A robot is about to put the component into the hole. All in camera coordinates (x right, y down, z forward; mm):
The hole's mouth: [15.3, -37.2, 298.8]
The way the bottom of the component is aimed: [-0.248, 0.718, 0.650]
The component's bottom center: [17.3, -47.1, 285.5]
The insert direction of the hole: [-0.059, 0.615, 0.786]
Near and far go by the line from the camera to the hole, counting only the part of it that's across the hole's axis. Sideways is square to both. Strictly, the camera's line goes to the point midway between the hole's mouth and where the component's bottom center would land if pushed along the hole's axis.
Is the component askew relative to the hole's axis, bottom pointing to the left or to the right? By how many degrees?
left, 10°

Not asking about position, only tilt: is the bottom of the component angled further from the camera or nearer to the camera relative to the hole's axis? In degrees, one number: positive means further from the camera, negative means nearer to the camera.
-11

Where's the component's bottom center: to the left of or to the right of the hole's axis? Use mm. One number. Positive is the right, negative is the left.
1.1
